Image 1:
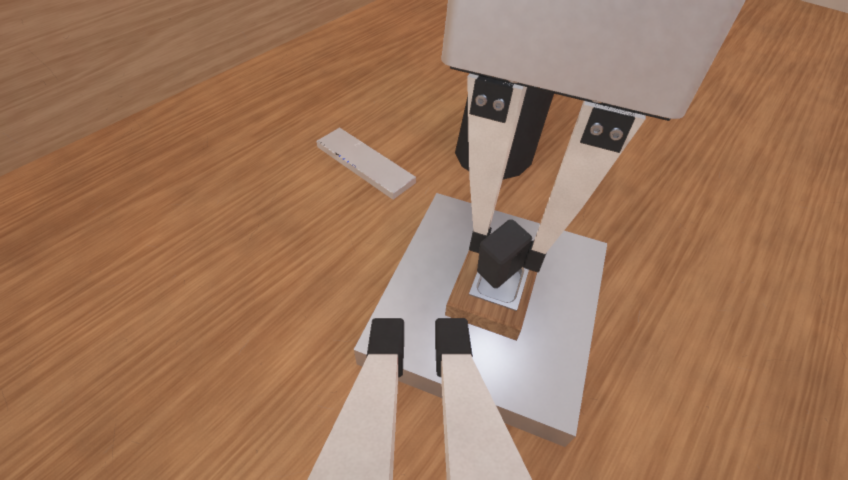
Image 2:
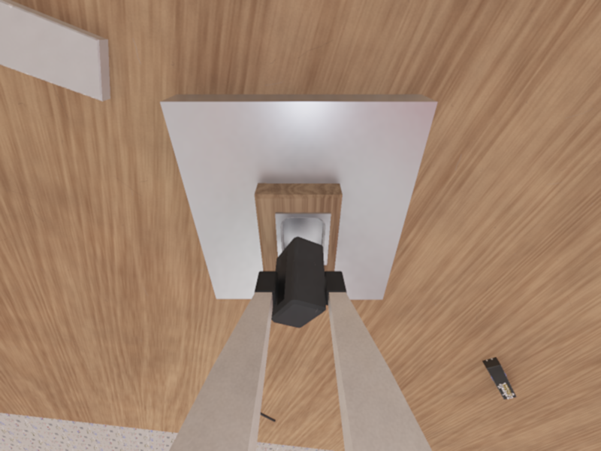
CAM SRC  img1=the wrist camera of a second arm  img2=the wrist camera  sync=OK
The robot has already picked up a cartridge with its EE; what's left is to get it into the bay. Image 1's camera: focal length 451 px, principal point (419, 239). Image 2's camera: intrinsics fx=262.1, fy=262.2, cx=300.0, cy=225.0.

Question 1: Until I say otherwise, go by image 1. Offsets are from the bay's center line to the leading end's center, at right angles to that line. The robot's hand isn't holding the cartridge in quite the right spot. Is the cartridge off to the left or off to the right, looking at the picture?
It's off to the left.
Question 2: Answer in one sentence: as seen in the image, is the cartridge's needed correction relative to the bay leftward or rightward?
Its needed correction is rightward.
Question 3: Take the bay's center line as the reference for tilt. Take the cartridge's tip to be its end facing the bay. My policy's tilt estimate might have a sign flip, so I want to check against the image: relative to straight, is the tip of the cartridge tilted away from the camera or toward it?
The tip is tilted away from the camera.
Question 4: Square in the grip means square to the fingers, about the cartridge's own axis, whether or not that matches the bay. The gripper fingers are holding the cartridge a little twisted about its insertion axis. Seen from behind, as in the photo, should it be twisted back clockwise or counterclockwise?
Counterclockwise
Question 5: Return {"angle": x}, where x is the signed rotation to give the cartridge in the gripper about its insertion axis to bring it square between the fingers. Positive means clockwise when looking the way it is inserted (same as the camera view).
{"angle": -28.5}
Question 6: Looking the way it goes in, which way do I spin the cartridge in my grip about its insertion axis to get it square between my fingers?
Counterclockwise
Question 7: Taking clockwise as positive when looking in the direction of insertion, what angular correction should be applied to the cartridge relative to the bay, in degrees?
-28.8°
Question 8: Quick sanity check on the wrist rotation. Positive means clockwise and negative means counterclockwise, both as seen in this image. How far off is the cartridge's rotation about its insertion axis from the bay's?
28.8°
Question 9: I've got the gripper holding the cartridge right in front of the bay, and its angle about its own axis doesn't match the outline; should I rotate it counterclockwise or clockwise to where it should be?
Rotate it 28.8° counterclockwise.
